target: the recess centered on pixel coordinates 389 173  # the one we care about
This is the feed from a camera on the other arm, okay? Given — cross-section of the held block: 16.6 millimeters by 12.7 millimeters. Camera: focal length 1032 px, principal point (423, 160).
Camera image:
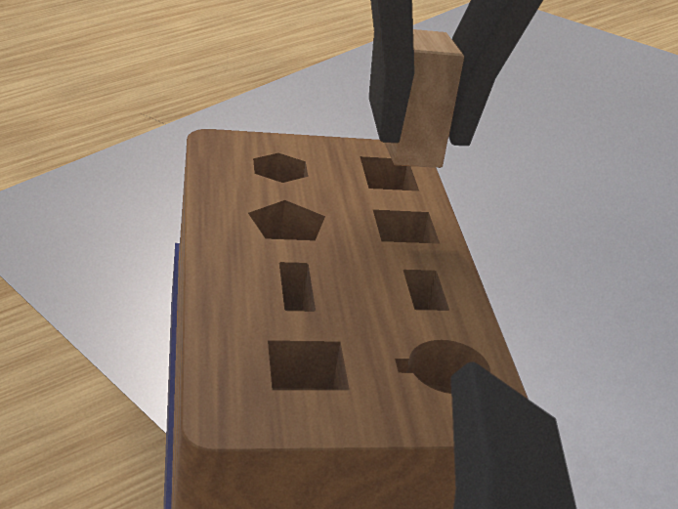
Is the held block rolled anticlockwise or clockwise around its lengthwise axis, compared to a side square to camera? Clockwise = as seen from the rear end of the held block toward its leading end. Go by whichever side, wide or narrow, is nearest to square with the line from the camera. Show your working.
Across its leading end, its midline runs from (389, 152) to (432, 154)
Square to the camera, that would run from (388, 149) to (433, 157)
So it's rolled about 17° anticlockwise
Final answer: Anticlockwise
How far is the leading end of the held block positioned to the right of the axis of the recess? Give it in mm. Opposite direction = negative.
+4.9
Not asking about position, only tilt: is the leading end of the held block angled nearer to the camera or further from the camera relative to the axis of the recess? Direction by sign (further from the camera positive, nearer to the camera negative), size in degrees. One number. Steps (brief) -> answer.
If it were straight, the held block would be seen about 63° from end-on
It's seen about 66° from end-on
Its rear end leans 66 - 63 = 3° further from the camera, so its leading end points nearer to the camera
Final answer: -3
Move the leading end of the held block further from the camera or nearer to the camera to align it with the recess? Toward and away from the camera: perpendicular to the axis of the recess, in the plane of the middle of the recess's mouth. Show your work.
Leading end at (411, 153), recess at (389, 173)
Gap along the axis ≈ 20.2 mm
Pushed straight in, it lands at (398, 219)
Its miss has a component of 43.4 px nearer to the camera
Scale that way ≈ 1.78 px/mm
Offset = 43.4 / 1.78 = 24.4 mm
Final answer: Further
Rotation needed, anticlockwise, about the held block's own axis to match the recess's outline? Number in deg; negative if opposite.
-2
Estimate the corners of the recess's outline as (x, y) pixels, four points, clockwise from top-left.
(359, 156), (408, 159), (419, 191), (368, 188)
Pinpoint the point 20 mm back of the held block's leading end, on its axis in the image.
(424, 81)
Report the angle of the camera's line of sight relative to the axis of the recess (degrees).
62
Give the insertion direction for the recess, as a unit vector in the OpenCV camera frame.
[-0.17, 0.87, 0.46]
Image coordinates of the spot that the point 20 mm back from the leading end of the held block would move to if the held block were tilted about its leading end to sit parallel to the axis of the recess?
(424, 83)
